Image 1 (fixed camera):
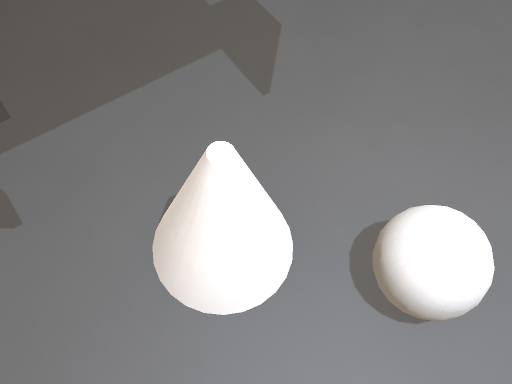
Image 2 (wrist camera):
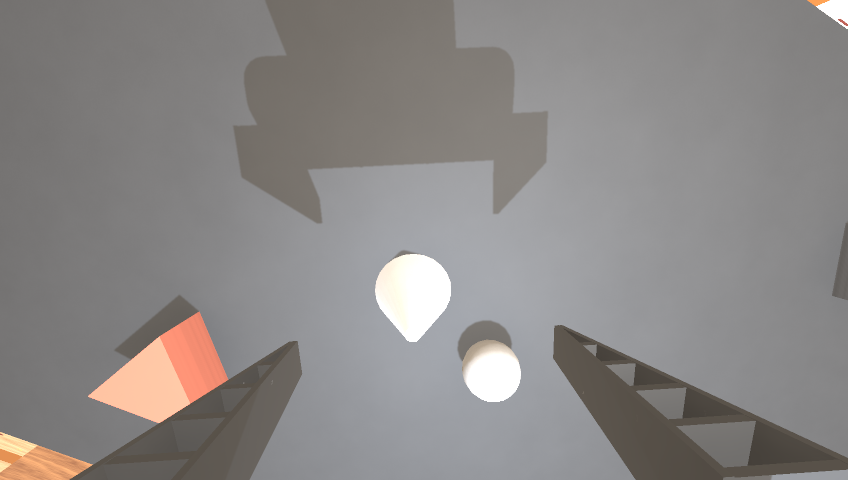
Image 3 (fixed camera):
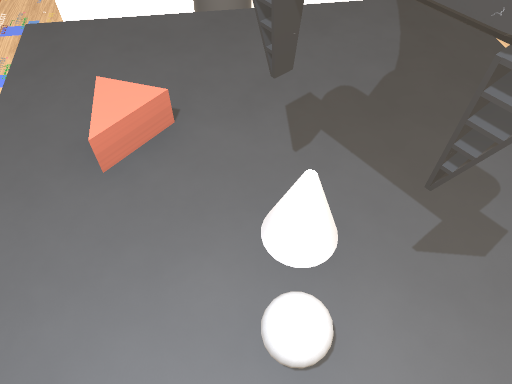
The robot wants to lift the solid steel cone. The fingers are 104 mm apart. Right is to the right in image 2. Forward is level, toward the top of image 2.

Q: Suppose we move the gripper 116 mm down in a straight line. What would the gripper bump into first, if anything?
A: The table
